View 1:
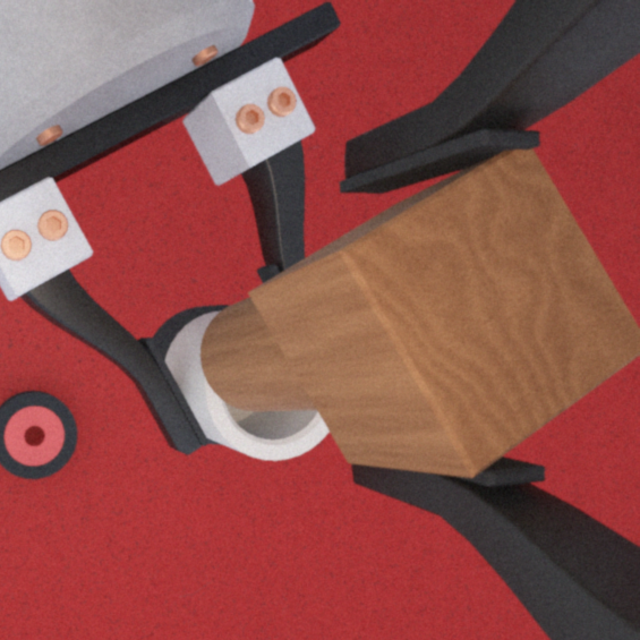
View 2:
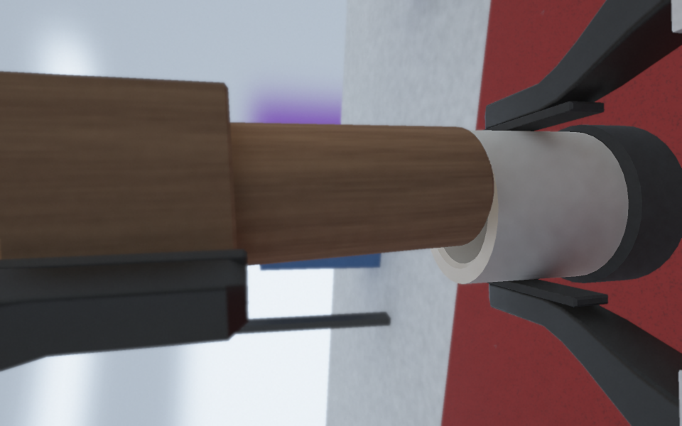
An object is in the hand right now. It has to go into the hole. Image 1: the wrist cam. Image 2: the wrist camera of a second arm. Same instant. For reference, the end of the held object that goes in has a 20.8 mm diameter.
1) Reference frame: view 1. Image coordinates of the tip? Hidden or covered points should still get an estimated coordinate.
[249, 356]
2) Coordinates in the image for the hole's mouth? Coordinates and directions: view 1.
[277, 384]
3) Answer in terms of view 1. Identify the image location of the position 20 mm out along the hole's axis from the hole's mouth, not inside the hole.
[333, 393]
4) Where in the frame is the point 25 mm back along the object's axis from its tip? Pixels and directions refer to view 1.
[313, 342]
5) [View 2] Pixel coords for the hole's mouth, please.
[454, 207]
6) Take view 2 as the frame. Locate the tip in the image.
[460, 186]
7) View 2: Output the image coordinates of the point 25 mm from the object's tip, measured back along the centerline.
[327, 191]
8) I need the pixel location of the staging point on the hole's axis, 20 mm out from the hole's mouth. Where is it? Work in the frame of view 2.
[356, 209]
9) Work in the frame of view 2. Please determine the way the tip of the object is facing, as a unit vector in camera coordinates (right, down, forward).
[0.94, -0.05, 0.35]
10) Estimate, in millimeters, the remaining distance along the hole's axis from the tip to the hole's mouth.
3.1 mm
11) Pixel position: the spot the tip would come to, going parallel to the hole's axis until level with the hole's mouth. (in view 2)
[476, 186]
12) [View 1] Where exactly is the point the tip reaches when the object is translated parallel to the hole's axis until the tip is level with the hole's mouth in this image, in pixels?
[242, 356]
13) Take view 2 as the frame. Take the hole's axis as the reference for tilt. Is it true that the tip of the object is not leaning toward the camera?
Yes
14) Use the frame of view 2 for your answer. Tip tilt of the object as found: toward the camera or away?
As found, the tip is tilted 8° away from the camera.
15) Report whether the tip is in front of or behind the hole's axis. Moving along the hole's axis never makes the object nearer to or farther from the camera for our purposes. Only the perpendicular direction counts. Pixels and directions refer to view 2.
in front
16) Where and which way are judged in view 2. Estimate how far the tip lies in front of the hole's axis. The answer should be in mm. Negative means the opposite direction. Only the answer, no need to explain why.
+8.4
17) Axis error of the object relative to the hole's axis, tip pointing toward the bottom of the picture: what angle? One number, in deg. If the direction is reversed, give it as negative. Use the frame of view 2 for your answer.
-1
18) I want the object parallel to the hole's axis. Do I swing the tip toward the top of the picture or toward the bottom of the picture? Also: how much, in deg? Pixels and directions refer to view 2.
1° down
